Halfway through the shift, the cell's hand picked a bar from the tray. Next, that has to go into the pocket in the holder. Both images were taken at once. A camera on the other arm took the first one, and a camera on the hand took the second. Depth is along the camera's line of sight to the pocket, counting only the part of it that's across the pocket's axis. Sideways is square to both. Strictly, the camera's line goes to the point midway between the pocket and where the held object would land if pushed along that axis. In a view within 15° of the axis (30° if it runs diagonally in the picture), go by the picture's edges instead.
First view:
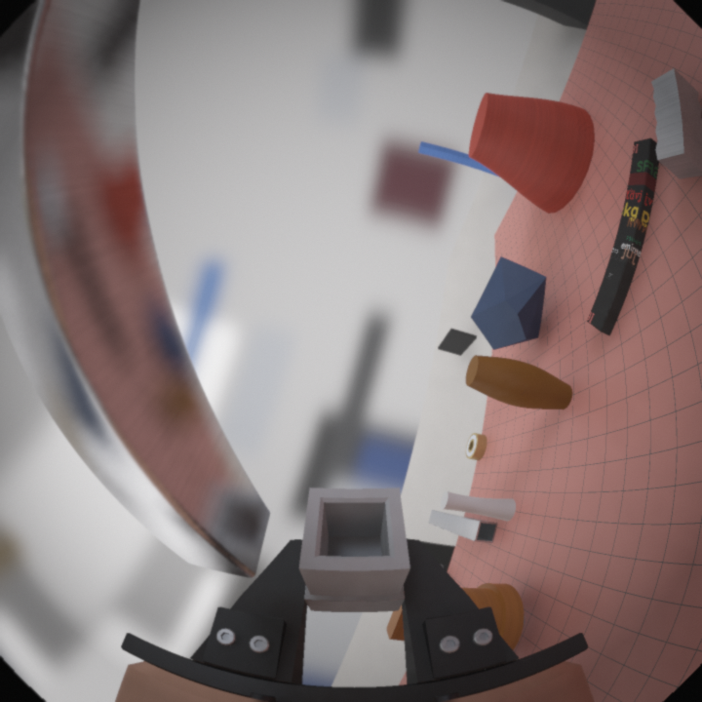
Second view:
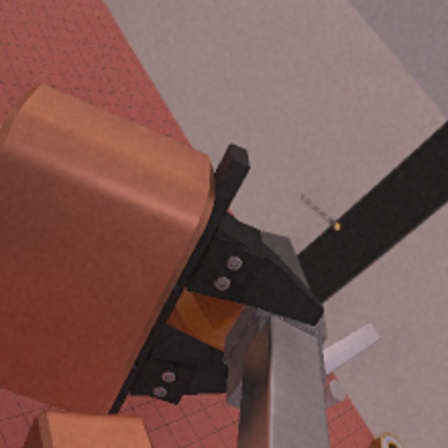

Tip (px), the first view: (227, 537)
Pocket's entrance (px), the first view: (354, 526)
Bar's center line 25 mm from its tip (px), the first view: (157, 452)
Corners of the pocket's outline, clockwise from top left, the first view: (323, 500), (385, 500), (390, 554), (319, 554)
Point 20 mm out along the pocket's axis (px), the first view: (354, 473)
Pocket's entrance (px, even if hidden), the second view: (275, 392)
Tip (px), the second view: (280, 348)
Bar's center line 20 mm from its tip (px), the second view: (281, 389)
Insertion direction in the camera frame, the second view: [-0.01, -0.43, 0.90]
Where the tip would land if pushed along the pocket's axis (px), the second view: (280, 324)
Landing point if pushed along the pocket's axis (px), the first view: (243, 560)
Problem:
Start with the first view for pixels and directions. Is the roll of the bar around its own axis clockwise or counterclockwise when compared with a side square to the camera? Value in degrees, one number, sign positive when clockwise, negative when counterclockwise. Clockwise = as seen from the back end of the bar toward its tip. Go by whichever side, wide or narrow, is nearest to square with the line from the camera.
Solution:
-33
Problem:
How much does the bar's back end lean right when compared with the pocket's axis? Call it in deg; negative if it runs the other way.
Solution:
-7
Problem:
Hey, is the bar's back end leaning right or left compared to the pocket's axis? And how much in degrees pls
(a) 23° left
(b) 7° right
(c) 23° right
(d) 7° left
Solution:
d
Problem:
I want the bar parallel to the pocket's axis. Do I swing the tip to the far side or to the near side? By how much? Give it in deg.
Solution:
2° to the near side
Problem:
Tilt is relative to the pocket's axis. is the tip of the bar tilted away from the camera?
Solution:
yes
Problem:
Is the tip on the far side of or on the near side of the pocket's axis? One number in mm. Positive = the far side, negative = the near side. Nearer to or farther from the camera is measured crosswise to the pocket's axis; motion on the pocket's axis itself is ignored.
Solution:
-1.7
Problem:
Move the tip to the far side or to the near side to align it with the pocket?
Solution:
Far side
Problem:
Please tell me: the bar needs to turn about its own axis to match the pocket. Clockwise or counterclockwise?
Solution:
Counterclockwise
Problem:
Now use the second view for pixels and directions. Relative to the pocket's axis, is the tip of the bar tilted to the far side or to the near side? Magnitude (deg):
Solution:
7° to the far side
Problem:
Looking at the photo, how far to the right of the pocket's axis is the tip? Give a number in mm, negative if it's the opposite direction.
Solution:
+1.9
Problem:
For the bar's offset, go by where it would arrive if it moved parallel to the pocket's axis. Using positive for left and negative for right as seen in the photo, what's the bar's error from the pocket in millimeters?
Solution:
-1.9 mm
